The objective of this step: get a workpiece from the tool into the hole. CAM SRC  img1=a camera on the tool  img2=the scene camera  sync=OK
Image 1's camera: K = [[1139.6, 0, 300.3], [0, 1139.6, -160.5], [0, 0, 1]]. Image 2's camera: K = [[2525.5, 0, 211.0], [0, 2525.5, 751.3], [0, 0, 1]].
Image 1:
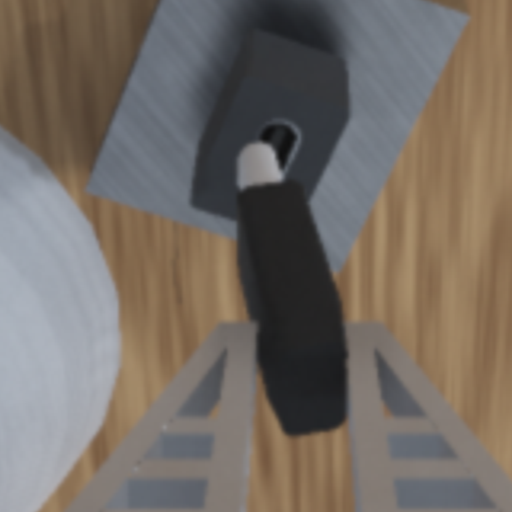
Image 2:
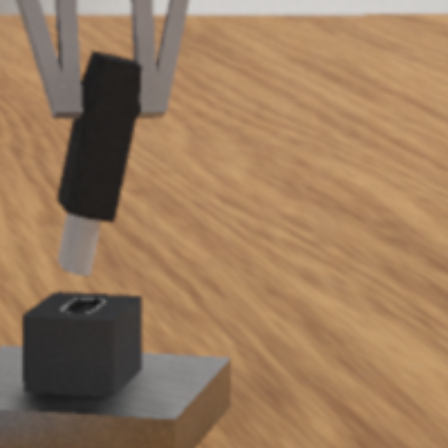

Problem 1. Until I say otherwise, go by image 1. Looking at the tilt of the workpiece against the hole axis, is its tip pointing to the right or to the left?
Left
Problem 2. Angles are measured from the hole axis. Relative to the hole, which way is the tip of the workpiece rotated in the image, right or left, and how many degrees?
Left, 12 degrees
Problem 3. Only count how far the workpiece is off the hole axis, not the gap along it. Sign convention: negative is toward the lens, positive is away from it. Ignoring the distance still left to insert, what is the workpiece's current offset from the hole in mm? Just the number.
-1.1
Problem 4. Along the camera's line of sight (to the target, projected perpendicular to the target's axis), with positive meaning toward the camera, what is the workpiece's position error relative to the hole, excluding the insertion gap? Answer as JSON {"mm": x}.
{"mm": 1.1}
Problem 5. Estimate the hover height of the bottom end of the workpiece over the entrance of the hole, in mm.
6.4 mm
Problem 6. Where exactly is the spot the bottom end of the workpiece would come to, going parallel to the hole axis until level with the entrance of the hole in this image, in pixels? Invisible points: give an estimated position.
(258, 152)
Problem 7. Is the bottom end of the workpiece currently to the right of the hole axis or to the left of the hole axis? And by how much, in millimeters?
Left, 1.6 mm
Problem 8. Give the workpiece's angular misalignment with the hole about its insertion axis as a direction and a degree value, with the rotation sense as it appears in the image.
anticlockwise 22 deg
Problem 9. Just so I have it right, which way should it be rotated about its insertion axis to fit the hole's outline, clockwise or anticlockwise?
Clockwise
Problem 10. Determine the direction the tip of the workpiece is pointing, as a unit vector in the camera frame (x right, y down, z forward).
[-0.21, -0.35, 0.91]
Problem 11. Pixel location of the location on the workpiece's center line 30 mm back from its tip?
(301, 340)
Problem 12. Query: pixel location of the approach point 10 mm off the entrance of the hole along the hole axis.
(267, 203)
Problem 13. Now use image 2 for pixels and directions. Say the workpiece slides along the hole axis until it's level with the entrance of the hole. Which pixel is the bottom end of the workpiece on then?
(73, 304)
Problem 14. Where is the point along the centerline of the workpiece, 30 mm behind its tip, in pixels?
(108, 100)
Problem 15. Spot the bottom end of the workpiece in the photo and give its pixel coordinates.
(73, 268)
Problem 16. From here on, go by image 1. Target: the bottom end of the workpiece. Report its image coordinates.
(256, 180)
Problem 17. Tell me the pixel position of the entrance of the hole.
(269, 159)
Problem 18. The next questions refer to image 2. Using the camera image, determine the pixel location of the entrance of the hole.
(83, 305)
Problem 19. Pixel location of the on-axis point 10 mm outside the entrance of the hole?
(83, 249)
